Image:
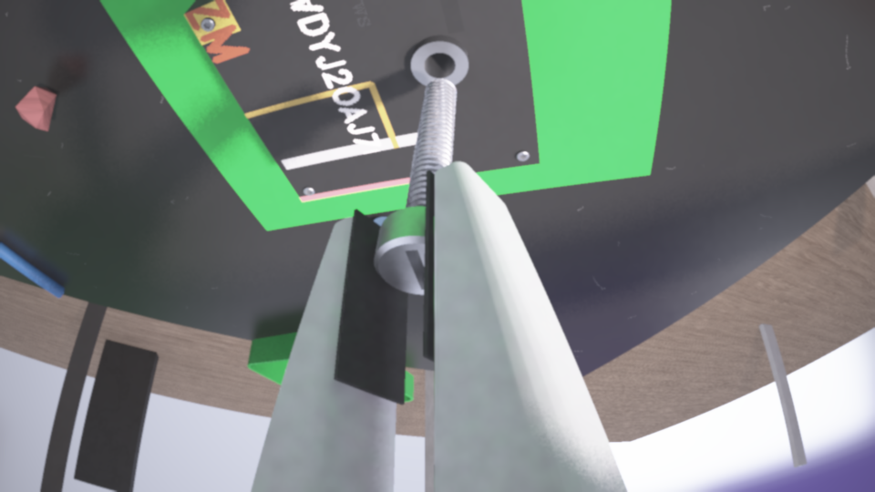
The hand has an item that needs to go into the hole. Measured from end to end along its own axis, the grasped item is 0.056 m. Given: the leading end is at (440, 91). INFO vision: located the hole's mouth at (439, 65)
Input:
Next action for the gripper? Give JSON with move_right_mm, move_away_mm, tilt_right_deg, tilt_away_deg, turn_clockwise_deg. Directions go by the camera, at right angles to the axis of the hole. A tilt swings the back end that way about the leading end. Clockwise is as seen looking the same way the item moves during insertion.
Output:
{"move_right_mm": -0.2, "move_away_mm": -0.9, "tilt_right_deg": 4, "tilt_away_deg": 6, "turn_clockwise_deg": 0}
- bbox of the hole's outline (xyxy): [424, 52, 455, 78]
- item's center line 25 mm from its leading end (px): (433, 152)
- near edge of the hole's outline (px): (439, 52)
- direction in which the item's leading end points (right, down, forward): [0.07, -0.76, 0.65]
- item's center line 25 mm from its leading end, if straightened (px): (441, 161)
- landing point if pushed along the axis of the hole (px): (440, 68)
